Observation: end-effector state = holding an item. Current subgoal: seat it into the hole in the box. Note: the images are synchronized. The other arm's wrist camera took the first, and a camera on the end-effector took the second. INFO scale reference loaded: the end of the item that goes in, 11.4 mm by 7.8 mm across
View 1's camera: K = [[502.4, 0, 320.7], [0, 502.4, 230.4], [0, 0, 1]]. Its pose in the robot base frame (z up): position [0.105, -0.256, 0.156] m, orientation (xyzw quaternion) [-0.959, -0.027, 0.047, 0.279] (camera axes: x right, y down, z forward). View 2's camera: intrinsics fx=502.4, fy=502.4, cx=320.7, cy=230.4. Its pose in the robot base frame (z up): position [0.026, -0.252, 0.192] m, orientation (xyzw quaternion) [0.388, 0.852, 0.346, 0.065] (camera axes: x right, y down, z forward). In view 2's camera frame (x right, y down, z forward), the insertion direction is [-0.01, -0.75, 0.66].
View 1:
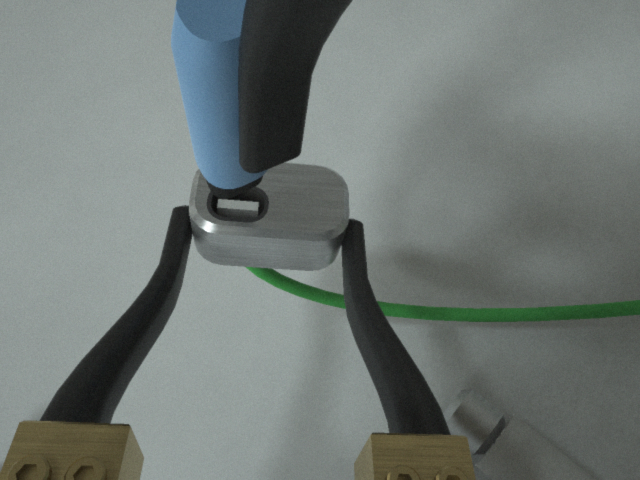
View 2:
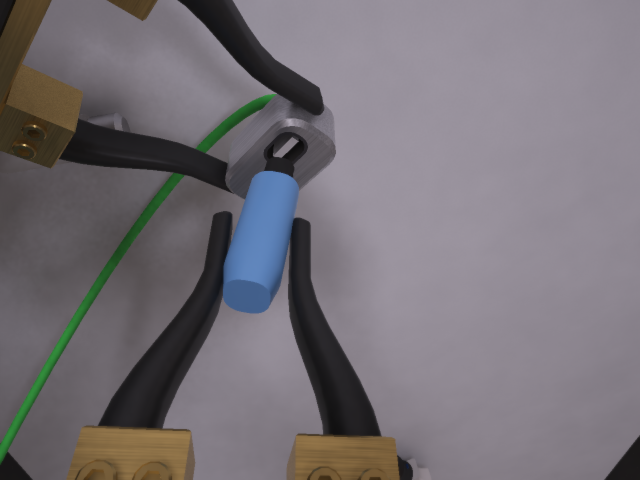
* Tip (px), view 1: (235, 177)
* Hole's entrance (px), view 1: (238, 202)
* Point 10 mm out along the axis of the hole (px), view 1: (237, 175)
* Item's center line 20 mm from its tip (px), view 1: (230, 119)
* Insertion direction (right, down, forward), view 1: [-0.13, 0.52, 0.84]
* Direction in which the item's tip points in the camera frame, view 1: [-0.12, 0.39, 0.91]
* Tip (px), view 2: (279, 174)
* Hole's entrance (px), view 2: (285, 150)
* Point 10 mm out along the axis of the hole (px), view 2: (284, 173)
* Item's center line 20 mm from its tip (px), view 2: (266, 222)
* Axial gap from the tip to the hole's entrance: 11.7 mm
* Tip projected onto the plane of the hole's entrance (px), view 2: (281, 146)
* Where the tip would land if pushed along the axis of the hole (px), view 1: (235, 209)
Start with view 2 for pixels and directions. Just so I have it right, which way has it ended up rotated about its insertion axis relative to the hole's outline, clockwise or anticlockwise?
Anticlockwise
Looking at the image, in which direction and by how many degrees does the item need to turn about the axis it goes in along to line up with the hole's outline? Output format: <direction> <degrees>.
clockwise 33
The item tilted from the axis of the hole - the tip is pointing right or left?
Right
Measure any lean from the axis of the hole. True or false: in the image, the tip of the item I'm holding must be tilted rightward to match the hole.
False
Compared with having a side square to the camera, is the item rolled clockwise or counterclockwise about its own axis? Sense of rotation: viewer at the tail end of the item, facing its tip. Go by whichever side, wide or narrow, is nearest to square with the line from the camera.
Counterclockwise
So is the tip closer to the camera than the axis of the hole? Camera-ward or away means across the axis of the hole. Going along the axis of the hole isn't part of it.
Yes
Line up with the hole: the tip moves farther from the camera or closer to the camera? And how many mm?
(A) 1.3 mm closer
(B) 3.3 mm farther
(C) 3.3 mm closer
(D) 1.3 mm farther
D
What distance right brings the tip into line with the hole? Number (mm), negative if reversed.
1.3
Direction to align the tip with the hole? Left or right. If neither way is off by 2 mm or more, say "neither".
neither
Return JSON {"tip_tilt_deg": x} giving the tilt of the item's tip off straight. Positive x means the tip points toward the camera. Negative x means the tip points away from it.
{"tip_tilt_deg": -5}
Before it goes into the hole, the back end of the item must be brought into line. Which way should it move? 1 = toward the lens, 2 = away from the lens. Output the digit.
2
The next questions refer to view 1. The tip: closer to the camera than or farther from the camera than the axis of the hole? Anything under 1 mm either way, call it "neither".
Closer
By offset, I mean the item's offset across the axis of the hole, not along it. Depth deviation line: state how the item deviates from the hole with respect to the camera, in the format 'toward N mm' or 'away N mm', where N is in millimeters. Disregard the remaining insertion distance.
toward 1.8 mm
